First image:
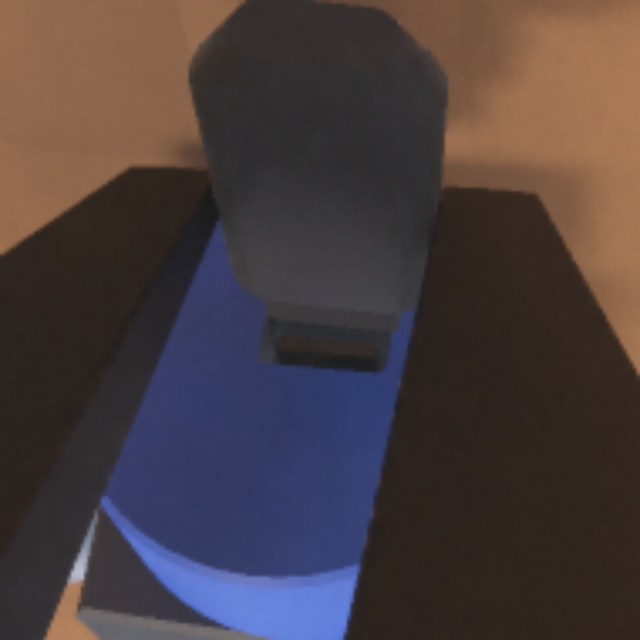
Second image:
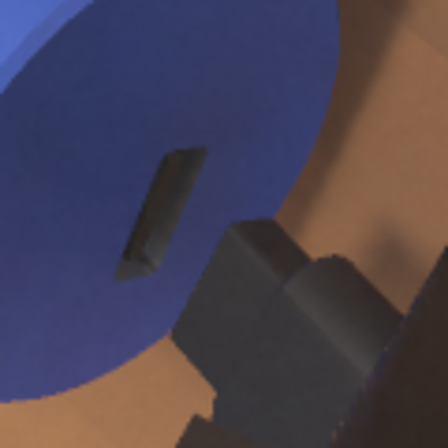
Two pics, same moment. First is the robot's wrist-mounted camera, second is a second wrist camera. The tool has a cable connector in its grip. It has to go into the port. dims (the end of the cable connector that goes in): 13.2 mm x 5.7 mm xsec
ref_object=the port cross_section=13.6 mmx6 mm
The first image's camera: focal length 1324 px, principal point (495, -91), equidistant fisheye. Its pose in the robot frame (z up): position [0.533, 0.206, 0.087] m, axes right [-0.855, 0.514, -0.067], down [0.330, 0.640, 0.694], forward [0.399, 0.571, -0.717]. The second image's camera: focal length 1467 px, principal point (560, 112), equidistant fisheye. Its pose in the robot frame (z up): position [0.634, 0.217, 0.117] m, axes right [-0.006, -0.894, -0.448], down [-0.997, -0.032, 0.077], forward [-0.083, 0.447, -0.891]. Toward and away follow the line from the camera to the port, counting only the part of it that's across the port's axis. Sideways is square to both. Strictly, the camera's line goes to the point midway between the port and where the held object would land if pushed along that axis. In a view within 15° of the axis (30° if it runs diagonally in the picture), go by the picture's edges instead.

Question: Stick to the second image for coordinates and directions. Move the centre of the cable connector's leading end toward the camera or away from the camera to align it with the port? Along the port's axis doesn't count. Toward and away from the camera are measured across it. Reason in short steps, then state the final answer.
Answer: The second image: tip at (219, 277), port at (160, 215)
The first image: tip at (335, 301), port at (325, 342)
Let g be the gap along the axis, d the offset away from the second image's camera, and s the offset downward in the second image
s ≈ 0.7 mm
In the second image it looks 7.2 mm out along the axis: 0.87 g + 0.5 d = 7.2
In the first image it looks 2.0 mm across the axis (right is positive): 0.8 d + 0.61 s = 2.0
Solving: g = 7.1 mm, d = 2.0 mm
Answer: Toward
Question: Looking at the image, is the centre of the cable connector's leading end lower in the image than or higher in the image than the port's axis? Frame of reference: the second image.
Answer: Lower
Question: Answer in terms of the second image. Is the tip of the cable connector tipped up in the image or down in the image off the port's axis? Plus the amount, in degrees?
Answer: 6° up
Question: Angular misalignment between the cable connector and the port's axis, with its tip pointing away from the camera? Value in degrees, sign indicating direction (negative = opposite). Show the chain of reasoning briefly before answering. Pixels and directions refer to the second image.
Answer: If it were straight, the cable connector would be seen about 63° from end-on
It's seen about 62° from end-on
Its tail end leans 63 - 62 = 1° toward the camera, so its tip points away from the camera
Answer: 1
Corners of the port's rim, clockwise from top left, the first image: (265, 312), (393, 322), (386, 373), (256, 362)
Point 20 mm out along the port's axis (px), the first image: (301, 244)
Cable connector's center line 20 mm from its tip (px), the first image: (327, 209)
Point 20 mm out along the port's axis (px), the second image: (327, 358)
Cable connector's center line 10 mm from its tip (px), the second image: (293, 358)
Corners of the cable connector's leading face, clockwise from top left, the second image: (228, 220), (275, 214), (211, 330), (164, 340)
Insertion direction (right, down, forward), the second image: [-0.77, -0.54, 0.34]
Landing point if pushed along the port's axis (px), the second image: (163, 229)
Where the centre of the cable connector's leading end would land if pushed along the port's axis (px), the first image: (342, 333)
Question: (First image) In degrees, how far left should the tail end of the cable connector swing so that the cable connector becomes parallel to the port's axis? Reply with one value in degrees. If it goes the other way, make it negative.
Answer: 3
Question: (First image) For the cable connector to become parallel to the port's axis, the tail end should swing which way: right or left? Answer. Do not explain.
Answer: Left
